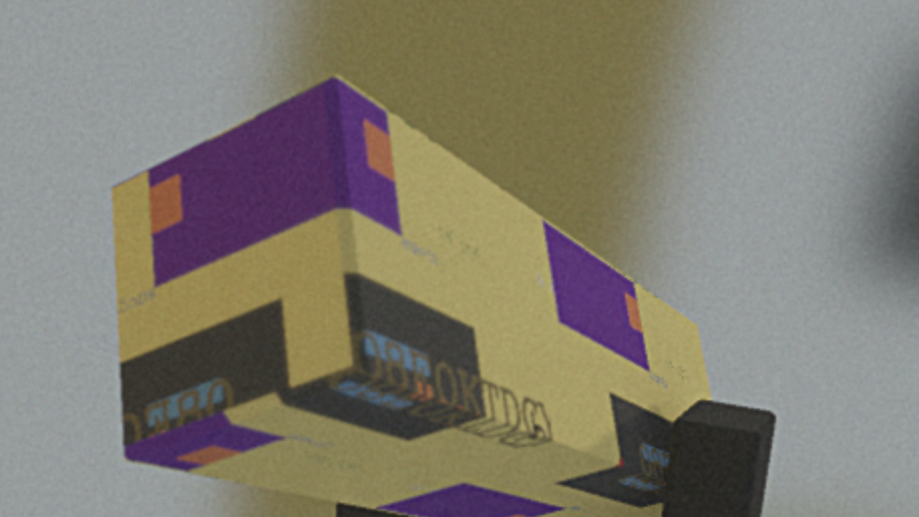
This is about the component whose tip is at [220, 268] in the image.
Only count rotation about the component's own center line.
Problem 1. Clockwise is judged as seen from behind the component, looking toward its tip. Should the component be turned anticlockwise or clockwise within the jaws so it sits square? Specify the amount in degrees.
anticlockwise, 23 degrees

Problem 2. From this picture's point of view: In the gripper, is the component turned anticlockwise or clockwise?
anticlockwise
